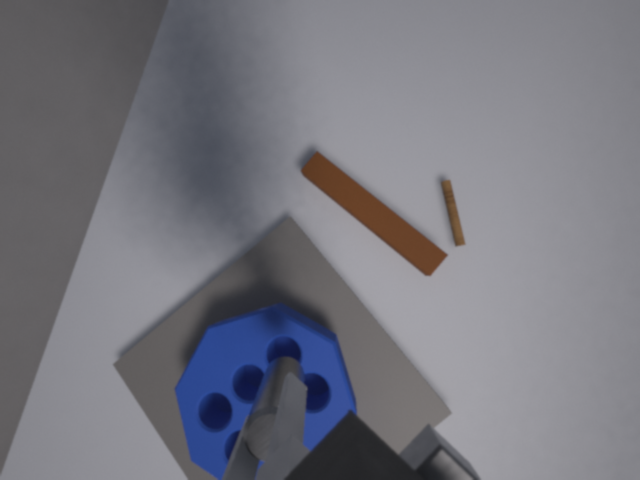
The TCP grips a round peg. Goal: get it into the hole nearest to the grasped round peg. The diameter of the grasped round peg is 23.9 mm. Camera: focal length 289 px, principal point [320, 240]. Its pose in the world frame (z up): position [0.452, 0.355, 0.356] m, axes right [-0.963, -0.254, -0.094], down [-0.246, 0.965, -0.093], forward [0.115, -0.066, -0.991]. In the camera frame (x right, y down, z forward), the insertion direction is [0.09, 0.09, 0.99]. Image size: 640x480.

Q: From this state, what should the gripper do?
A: Tilt the round peg's tail end 6° left and 6° up in the image, pivoting on its tip. Move the round peg 0.94 cm left and 0.10 cm up in the image. Then guide it straight in.
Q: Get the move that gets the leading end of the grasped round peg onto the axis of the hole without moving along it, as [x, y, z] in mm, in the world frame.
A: [9.4, 1.4, 0.0]
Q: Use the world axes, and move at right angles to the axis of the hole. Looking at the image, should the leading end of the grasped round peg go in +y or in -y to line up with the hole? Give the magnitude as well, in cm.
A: 0.14 cm +y
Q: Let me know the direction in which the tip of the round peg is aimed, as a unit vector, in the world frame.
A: [0.13, -0.07, -0.99]
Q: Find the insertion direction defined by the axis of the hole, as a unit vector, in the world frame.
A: [0.00, 0.00, -1.00]
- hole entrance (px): [283, 354]
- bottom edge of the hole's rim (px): [282, 373]
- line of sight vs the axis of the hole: 20°
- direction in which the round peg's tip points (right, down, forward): [-0.01, 0.00, 1.00]
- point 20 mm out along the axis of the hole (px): [276, 363]
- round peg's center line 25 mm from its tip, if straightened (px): [274, 392]
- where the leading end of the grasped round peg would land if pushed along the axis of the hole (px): [295, 356]
